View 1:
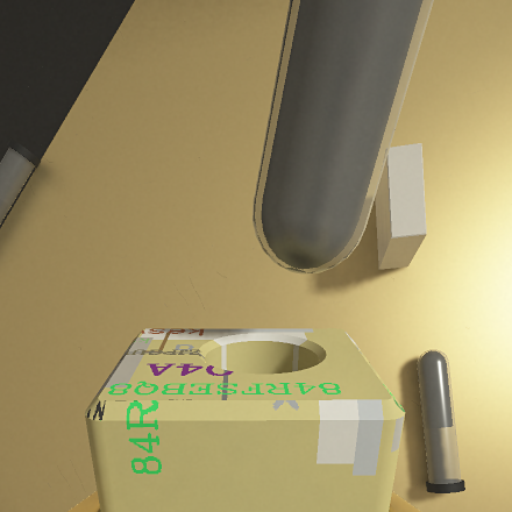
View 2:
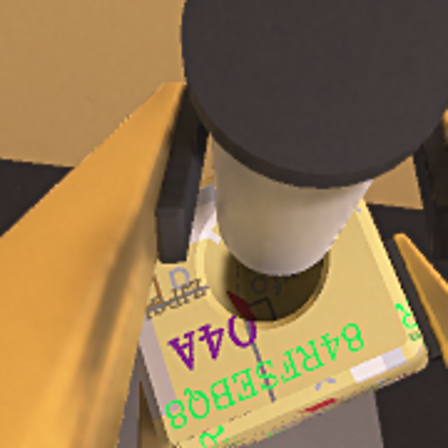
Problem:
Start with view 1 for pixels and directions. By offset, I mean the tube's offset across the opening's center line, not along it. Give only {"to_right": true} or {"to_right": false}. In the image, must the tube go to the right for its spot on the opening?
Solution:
{"to_right": false}
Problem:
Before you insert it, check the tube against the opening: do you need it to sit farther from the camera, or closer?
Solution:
Closer
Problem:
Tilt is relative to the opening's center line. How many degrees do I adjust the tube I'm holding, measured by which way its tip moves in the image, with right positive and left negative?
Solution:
11°
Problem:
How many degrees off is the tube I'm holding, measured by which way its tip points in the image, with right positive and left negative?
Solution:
-11°
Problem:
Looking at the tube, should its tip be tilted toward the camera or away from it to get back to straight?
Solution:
toward
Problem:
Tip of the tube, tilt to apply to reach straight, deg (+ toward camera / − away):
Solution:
3°
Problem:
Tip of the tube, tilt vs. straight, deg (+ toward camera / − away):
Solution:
-3°
